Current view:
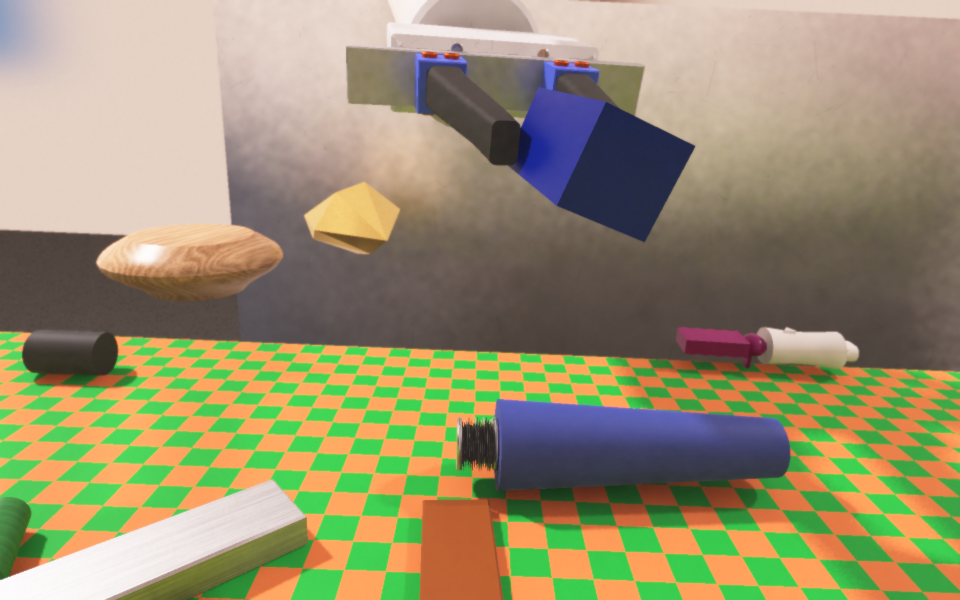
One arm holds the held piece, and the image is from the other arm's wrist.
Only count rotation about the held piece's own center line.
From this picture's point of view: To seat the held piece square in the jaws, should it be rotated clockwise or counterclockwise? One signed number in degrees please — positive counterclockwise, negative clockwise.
20
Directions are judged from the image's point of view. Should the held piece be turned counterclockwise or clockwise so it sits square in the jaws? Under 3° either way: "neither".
counterclockwise
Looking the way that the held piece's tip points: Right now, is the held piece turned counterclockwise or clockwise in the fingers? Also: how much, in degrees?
counterclockwise, 20°
